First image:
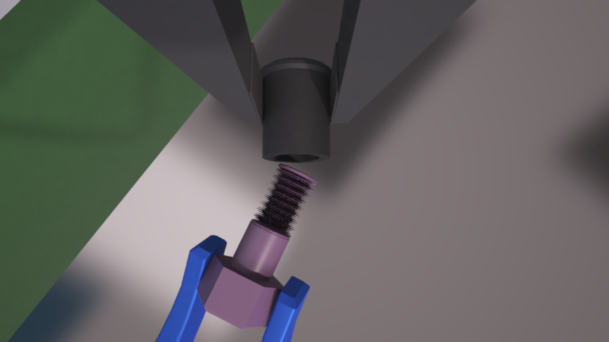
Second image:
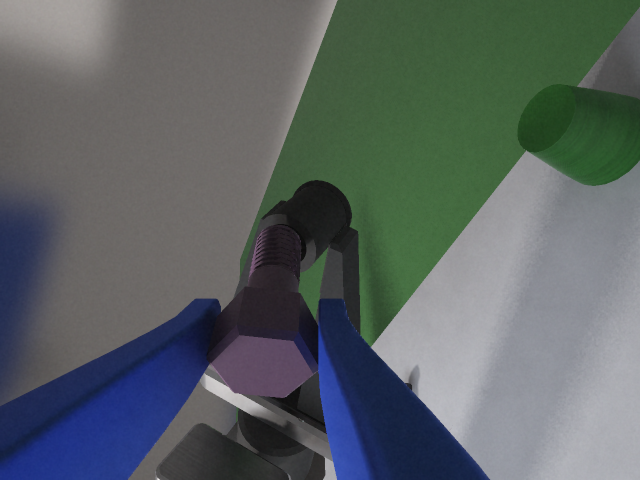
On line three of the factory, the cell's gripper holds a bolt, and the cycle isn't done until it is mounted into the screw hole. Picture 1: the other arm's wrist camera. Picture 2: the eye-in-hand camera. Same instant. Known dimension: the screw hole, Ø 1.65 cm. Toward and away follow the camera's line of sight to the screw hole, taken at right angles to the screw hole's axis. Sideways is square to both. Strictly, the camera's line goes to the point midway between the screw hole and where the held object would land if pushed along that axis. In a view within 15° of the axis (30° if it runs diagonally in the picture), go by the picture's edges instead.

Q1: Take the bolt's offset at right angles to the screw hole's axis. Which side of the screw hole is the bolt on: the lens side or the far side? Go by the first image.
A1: the far side

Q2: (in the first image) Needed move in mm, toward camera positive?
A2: 3.3 mm

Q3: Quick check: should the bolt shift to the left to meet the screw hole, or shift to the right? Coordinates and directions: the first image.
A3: It should shift to the left.

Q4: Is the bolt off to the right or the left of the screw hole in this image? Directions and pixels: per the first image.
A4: The right

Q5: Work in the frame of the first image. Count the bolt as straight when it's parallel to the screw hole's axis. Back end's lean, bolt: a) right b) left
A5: b

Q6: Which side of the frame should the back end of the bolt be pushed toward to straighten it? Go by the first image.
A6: Right
